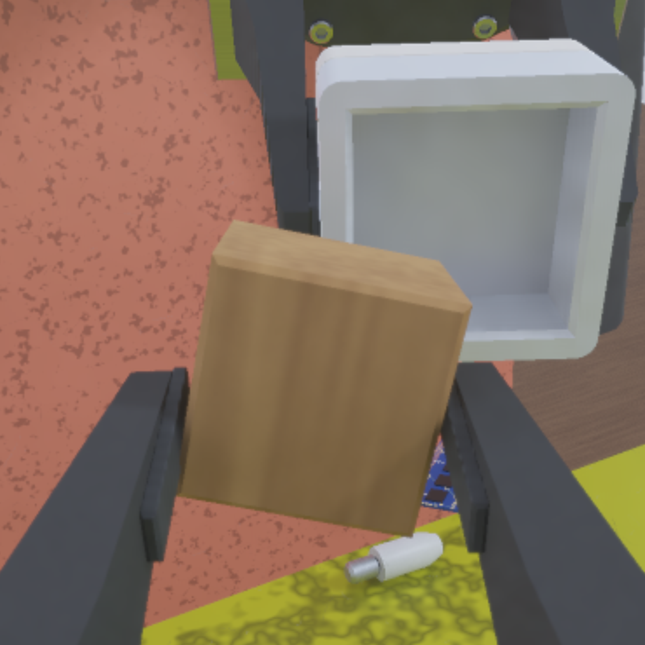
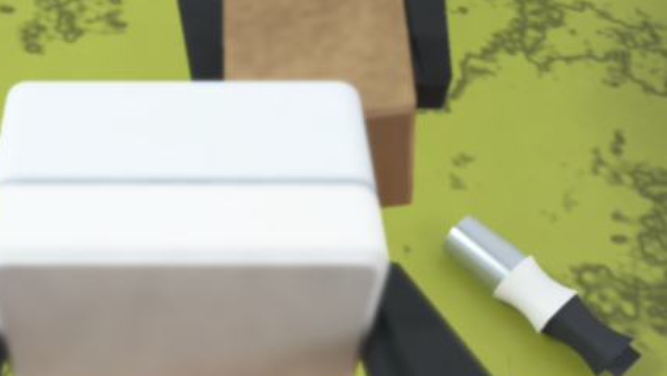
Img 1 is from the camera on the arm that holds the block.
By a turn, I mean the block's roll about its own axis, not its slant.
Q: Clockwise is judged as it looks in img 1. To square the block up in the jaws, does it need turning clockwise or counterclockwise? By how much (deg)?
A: counterclockwise, 13 degrees
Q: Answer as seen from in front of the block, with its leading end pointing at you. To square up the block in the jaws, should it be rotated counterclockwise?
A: no
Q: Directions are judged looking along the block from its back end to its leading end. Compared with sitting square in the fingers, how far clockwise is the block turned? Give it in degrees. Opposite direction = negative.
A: 13
